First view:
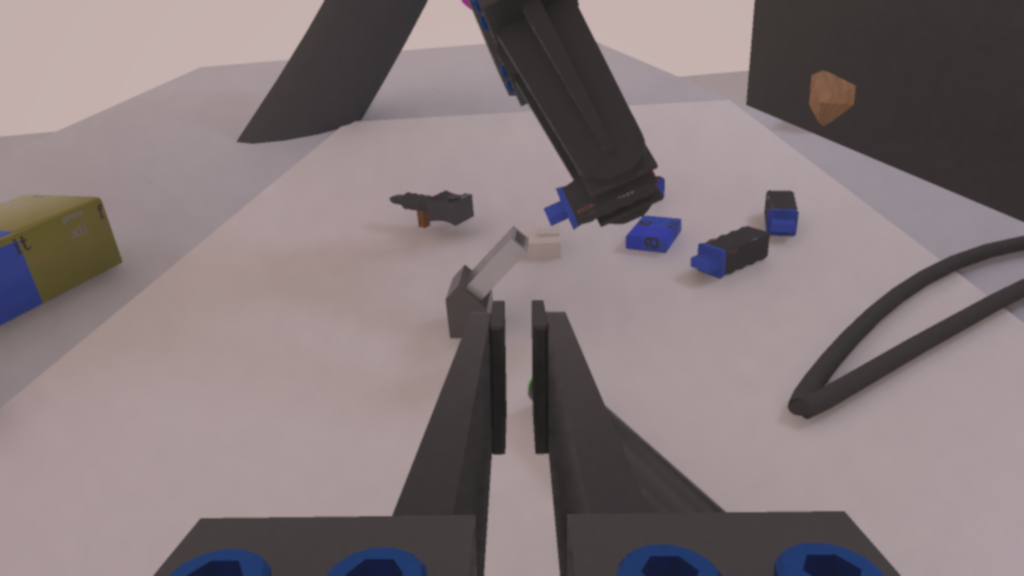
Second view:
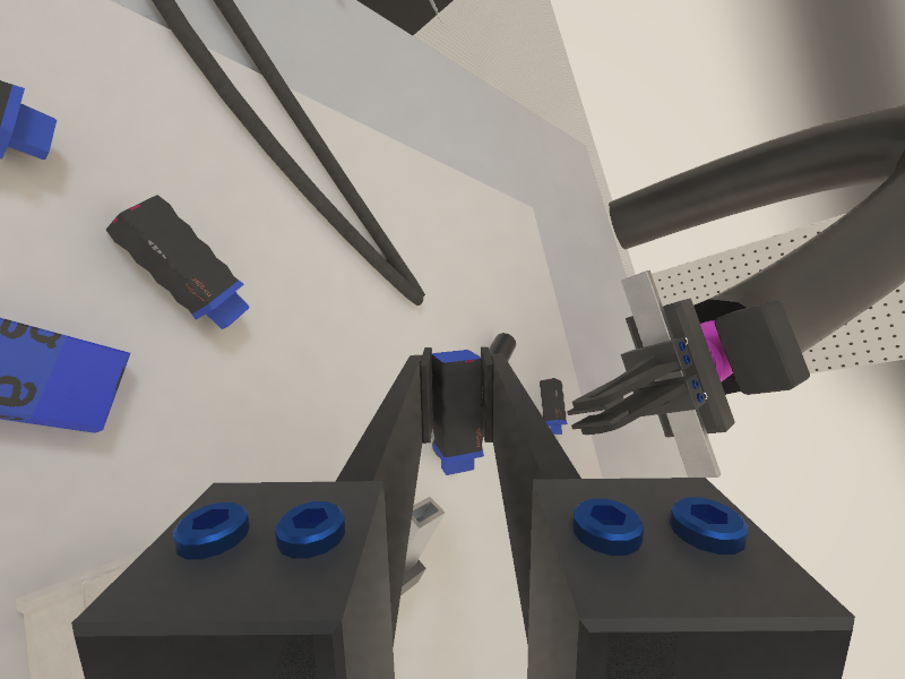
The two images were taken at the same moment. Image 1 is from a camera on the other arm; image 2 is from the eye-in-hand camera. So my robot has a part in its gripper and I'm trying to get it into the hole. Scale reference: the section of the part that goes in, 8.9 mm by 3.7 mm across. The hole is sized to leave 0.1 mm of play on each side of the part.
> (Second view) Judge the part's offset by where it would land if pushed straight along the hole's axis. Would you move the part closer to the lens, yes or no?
Yes

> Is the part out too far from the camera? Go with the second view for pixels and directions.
Yes

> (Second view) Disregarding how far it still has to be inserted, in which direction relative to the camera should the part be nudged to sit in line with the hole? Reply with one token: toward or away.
toward

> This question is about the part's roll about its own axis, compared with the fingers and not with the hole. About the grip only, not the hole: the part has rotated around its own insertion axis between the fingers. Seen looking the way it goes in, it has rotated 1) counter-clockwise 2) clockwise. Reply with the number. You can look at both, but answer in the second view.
1

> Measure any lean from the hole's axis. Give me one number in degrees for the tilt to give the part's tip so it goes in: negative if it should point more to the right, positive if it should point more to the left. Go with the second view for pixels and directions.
+27°

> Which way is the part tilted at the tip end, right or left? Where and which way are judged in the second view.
Right

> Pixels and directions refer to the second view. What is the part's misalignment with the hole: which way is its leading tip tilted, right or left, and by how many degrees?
Right, 27 degrees

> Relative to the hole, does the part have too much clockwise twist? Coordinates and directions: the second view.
Yes.

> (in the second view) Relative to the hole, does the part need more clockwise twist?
No.

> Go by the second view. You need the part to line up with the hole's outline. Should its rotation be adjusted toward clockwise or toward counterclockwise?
It should be adjusted toward counterclockwise.

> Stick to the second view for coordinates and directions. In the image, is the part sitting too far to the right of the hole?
Yes

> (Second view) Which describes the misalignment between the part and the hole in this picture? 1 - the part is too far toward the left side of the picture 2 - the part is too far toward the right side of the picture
2

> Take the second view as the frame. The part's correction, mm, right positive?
-2.4 mm
